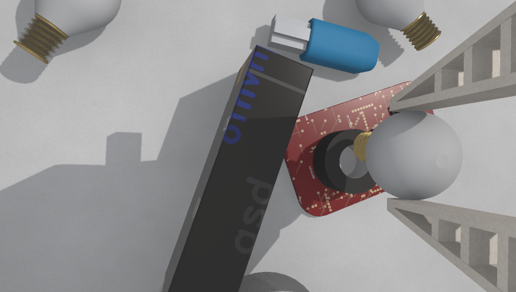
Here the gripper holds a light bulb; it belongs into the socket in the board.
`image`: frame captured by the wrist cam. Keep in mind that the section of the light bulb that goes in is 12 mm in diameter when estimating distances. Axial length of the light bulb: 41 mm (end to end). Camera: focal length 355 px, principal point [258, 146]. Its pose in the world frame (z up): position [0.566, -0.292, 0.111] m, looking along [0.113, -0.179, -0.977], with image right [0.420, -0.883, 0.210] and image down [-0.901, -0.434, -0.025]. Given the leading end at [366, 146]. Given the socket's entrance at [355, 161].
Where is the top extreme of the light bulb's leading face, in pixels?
[367, 131]

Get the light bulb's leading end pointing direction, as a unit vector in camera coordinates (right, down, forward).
[-0.19, -0.10, 0.98]

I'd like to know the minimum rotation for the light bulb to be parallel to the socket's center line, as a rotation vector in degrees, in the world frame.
[-2, 7, 0]

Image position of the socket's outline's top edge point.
[354, 144]

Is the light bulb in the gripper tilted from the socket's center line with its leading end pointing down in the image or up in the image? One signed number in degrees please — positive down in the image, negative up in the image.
-7

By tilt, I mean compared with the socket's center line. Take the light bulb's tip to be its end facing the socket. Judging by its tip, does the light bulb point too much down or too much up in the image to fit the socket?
up

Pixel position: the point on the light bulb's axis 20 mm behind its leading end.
[397, 152]

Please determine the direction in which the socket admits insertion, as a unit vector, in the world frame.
[0.00, 0.00, -1.00]

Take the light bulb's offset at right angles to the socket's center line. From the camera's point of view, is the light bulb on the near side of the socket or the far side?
The far side.

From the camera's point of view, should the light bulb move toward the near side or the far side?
Toward the near side.

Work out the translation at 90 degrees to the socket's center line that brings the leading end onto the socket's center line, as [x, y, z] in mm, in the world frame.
[-5.8, -1.4, 0.0]

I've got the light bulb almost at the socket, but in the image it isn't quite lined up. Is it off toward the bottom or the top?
top

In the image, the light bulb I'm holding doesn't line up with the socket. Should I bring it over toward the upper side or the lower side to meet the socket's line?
lower

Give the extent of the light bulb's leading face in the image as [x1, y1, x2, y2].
[352, 131, 380, 161]

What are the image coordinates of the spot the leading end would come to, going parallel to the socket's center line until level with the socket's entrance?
[357, 146]

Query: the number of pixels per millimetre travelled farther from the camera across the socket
2.3

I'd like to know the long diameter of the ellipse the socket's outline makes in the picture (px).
34

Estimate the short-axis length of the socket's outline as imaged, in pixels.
31
